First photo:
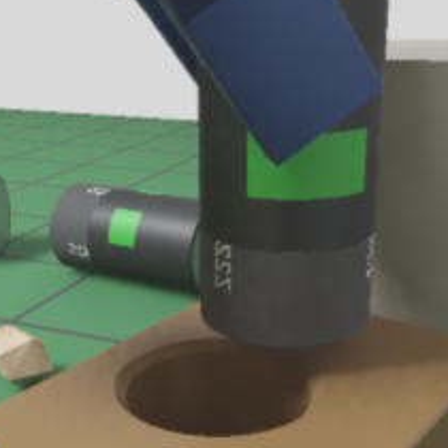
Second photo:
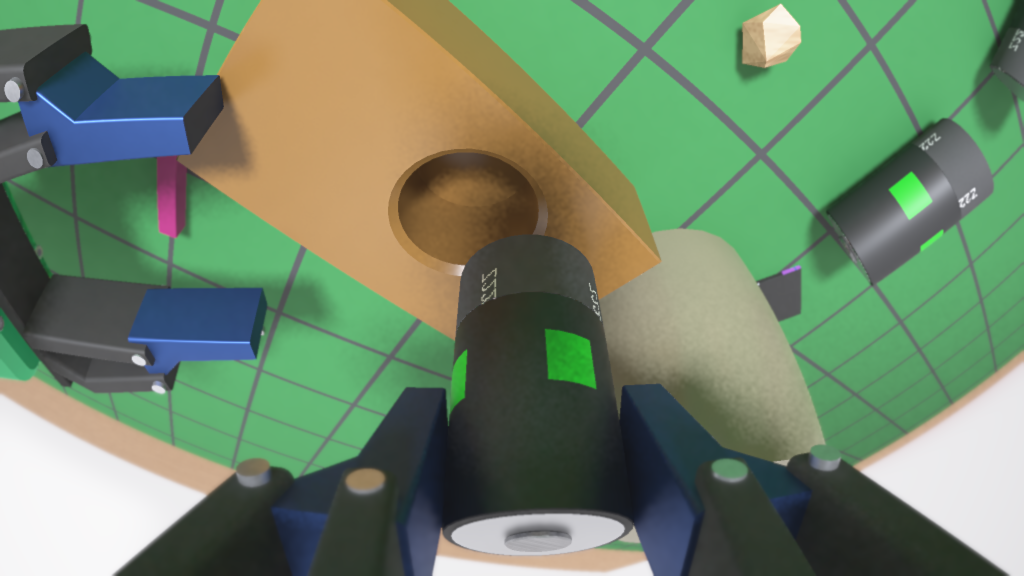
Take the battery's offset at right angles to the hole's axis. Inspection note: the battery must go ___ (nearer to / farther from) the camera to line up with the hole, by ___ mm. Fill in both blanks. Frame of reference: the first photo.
Nearer to, 17.4 mm
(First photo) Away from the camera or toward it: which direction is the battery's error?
Away from the camera.
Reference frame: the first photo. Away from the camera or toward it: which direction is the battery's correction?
Toward the camera.
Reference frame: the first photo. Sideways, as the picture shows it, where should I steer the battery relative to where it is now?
Further left
